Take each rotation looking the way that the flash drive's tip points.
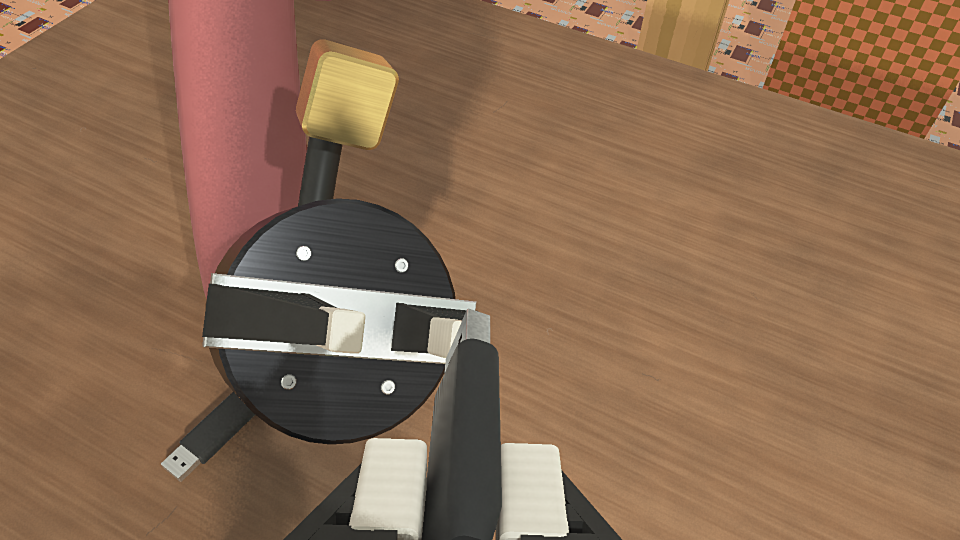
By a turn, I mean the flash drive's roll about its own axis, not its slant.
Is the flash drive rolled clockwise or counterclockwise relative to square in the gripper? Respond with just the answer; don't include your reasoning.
clockwise

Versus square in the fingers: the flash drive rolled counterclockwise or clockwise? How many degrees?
clockwise, 18 degrees
